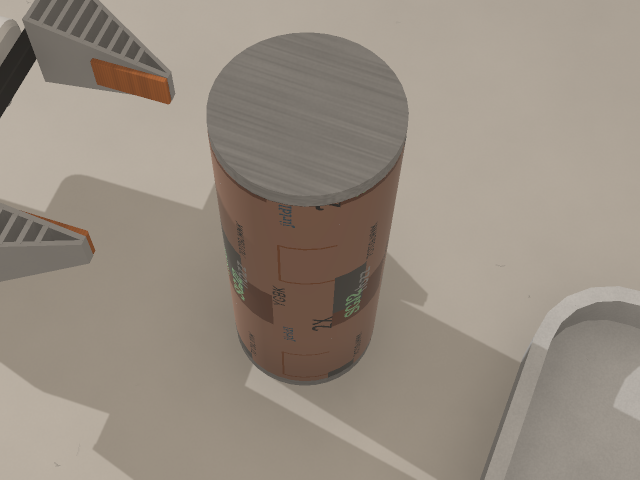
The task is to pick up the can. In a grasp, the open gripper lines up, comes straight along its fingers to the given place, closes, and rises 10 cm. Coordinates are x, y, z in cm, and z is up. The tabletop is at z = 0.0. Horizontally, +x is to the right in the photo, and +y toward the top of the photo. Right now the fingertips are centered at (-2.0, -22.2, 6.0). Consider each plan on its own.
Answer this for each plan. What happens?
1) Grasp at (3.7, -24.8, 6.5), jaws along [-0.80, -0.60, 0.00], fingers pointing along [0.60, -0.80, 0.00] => It's held firmly, and lifts cleanly.
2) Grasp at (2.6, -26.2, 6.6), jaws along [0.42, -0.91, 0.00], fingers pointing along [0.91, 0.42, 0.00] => It slips out as the fingers close.
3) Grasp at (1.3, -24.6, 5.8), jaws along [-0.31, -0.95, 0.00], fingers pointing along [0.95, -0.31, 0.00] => The fingers miss it, and close on air.
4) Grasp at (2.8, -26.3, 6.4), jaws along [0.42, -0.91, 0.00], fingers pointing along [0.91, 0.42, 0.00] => It slips out as the fingers close.
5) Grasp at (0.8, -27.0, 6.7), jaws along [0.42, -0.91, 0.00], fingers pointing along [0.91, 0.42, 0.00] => The fingers miss it, and close on air.
